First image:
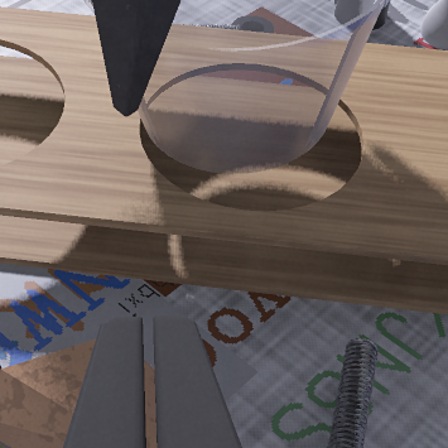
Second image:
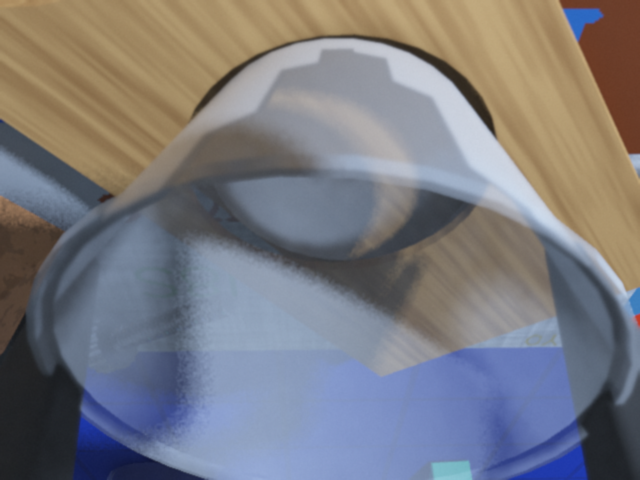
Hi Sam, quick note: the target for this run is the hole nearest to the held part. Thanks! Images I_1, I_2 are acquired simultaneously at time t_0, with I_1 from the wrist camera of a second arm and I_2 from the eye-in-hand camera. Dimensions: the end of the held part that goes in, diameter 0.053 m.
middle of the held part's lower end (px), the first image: [235, 108]
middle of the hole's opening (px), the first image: [251, 131]
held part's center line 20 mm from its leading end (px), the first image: [236, 49]
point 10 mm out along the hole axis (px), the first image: [255, 102]
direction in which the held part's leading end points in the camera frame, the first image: [0.07, 0.60, 0.79]
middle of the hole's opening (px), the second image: [339, 175]
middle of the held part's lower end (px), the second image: [340, 167]
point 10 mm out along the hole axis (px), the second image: [341, 211]
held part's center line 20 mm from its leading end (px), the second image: [335, 243]
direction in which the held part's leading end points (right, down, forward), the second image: [0.06, -0.72, 0.69]
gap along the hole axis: 0.45 cm
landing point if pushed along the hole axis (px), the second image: [339, 152]
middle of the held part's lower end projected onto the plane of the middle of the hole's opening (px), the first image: [233, 120]
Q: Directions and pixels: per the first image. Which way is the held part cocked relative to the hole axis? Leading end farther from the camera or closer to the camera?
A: farther
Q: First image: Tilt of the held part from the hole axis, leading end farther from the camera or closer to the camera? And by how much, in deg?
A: 2° farther
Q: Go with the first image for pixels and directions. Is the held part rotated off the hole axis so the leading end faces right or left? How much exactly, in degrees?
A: 6° right
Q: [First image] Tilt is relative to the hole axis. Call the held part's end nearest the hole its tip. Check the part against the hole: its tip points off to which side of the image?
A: Right
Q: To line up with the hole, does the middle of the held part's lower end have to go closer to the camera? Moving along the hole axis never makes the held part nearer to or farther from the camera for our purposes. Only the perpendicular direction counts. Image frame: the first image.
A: yes
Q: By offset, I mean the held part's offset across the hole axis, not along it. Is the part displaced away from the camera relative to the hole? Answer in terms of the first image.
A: Yes
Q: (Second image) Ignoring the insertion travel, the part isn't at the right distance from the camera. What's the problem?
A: It's too close to the camera.
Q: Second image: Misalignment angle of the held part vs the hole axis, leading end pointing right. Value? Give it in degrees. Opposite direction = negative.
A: 5
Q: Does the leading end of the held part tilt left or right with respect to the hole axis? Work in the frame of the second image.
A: right
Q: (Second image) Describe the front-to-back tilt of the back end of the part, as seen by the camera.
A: Leaning toward the camera
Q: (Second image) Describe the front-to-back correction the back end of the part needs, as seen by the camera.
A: Leaning away from the camera
